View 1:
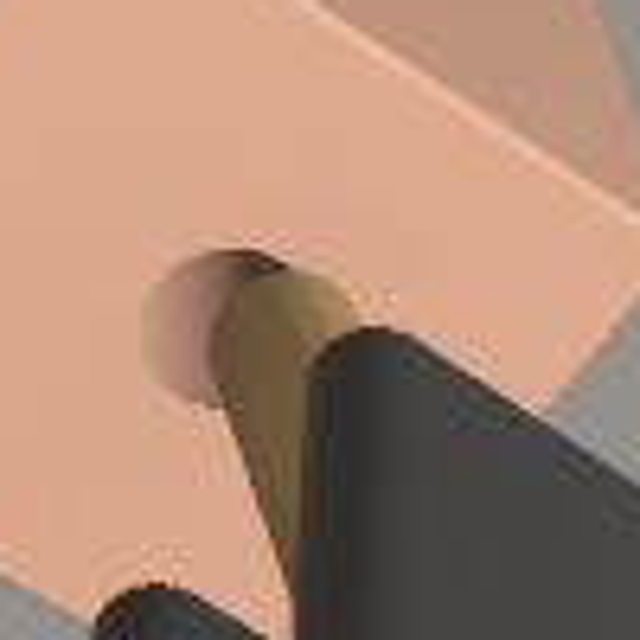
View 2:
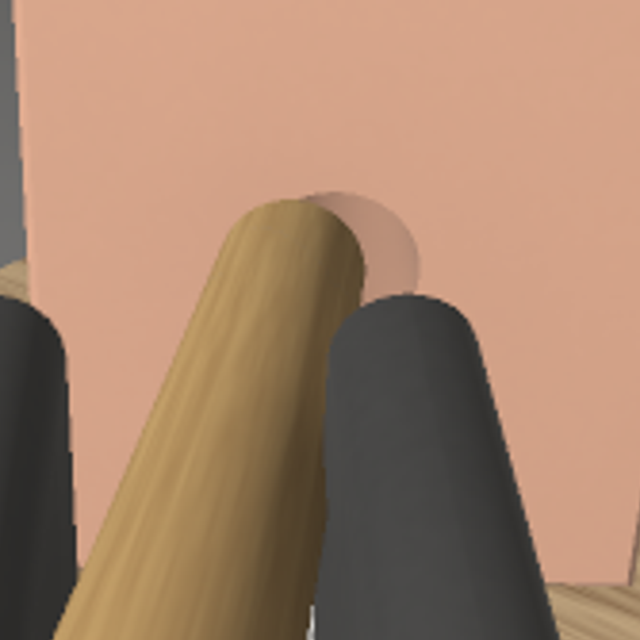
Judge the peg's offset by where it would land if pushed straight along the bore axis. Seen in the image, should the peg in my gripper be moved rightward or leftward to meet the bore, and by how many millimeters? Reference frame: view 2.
Rightward, 2 mm
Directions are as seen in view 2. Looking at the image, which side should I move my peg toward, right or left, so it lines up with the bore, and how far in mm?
Right, 2 mm
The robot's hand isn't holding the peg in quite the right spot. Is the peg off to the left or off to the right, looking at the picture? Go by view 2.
It's off to the left.
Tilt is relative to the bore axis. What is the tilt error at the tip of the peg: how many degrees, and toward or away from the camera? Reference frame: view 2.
7.7° away from the camera
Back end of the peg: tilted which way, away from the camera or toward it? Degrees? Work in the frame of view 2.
Toward the camera, 7.7°
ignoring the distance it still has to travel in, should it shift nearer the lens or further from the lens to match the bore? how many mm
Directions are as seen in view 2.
further from the lens, 2 mm
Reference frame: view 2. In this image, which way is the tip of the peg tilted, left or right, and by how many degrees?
Right, 5.4 degrees
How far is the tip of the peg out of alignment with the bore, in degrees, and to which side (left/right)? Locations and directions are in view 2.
5.4 degrees, right
